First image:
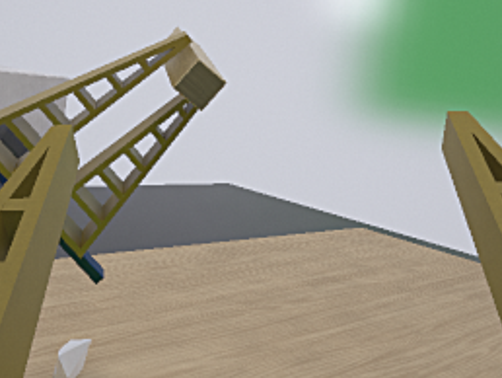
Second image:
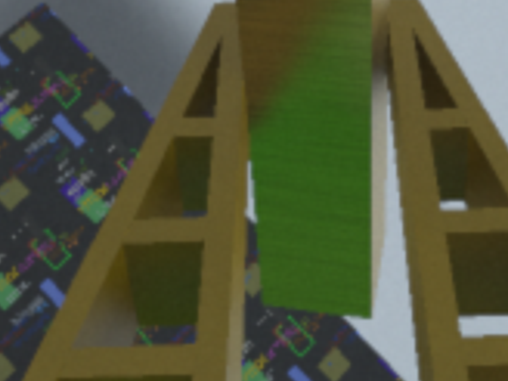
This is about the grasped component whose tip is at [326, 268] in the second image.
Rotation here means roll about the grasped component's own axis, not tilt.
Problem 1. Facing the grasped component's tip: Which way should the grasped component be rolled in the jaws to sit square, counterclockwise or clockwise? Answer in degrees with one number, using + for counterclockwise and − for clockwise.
-11
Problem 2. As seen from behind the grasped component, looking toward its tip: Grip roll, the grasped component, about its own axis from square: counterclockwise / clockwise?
clockwise
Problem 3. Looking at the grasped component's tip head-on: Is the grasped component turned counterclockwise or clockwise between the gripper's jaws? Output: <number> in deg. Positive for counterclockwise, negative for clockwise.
+11
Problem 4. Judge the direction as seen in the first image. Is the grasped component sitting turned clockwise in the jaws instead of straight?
no
